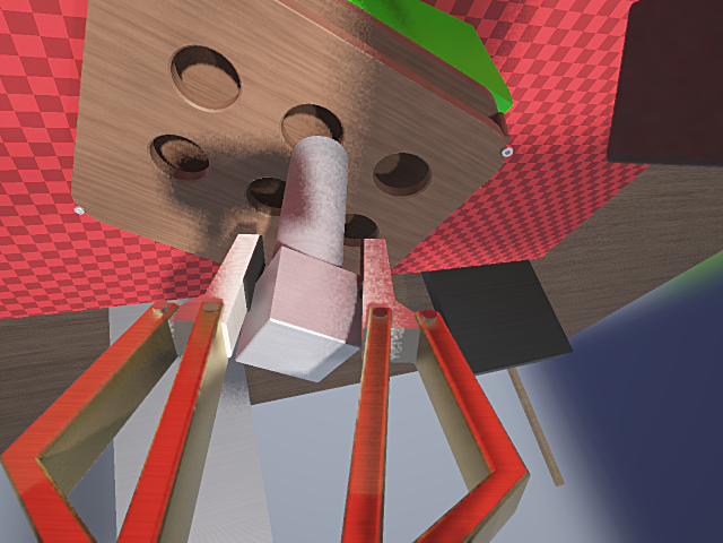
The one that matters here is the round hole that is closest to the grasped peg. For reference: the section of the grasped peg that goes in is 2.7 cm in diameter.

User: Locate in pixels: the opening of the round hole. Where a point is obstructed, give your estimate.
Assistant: [312, 133]
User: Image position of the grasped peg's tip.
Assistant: [320, 157]
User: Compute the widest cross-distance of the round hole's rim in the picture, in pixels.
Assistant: 63
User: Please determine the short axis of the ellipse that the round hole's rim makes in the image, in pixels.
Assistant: 51
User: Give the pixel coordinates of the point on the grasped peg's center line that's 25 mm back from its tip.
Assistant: [315, 193]
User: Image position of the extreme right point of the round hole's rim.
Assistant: [342, 139]
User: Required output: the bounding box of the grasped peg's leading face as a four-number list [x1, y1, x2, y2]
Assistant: [295, 136, 344, 176]
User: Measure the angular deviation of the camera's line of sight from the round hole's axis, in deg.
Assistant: 38
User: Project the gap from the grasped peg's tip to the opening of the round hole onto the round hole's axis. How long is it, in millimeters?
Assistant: 2 mm
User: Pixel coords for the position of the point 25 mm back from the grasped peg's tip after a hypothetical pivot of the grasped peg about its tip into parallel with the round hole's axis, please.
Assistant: [314, 194]
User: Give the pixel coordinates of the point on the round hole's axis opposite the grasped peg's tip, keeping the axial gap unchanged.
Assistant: [311, 135]
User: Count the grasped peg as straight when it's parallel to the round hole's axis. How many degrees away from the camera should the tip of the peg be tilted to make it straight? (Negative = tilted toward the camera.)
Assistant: -2°
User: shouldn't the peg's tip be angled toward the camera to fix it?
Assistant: yes
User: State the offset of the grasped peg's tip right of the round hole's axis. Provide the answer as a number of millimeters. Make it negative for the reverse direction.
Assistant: 5
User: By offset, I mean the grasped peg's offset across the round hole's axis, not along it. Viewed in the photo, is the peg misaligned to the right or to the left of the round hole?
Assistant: Right
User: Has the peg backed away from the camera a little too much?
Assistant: Yes
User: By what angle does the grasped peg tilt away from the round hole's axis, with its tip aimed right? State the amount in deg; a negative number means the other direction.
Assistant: -1
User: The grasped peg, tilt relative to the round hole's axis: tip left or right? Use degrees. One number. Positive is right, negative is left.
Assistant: -1
